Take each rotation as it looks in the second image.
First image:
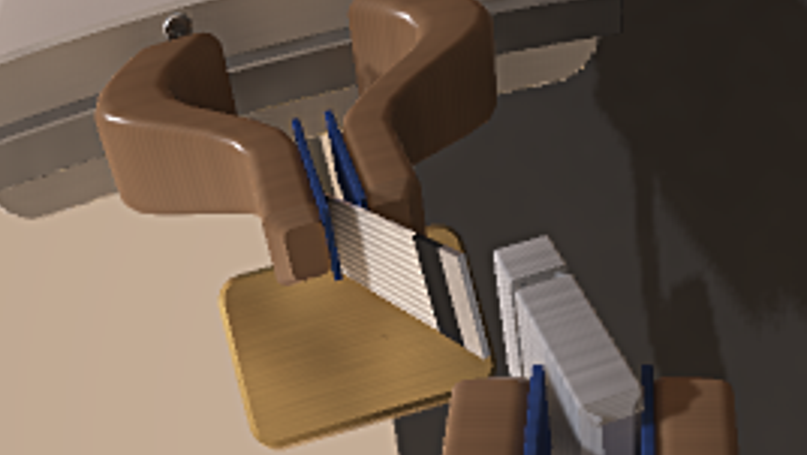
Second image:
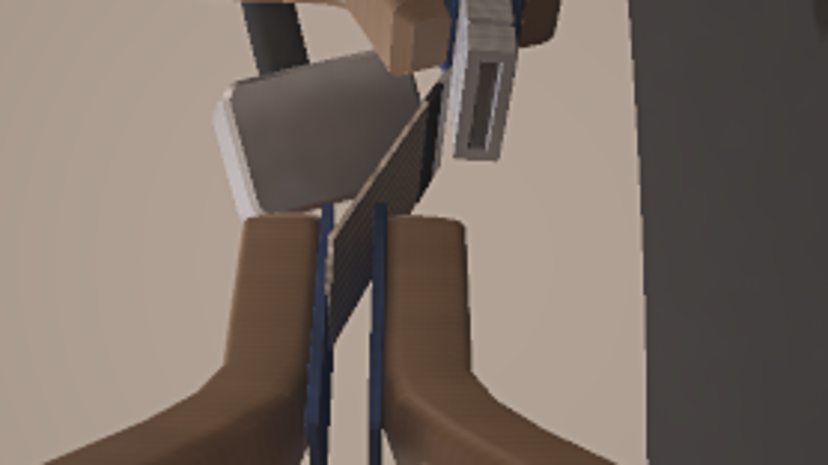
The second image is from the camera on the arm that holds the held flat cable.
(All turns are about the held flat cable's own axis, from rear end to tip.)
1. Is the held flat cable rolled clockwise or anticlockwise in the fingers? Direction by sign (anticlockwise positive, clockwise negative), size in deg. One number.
-4
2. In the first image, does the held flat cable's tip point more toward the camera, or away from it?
toward
